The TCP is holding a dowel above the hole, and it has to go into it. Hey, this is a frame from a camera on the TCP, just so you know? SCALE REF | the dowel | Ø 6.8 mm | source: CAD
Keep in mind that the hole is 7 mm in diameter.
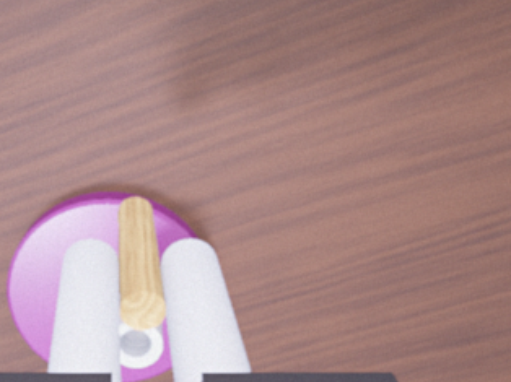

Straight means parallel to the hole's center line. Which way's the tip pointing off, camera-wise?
Toward the camera.
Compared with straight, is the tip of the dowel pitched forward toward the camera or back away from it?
The tip is pitched forward toward the camera.
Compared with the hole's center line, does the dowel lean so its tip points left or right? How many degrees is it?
5° left
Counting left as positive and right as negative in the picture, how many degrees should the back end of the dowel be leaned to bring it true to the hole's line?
5°
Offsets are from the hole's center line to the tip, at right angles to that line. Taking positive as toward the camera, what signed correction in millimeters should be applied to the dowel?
-29.9 mm
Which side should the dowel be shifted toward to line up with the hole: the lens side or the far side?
the far side
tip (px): (135, 213)
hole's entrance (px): (135, 344)
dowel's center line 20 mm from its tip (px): (139, 264)
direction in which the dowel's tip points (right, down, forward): [0.00, -0.48, 0.88]
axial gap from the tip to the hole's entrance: 1.2 mm
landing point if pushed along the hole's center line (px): (135, 211)
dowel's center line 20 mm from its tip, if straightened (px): (130, 256)
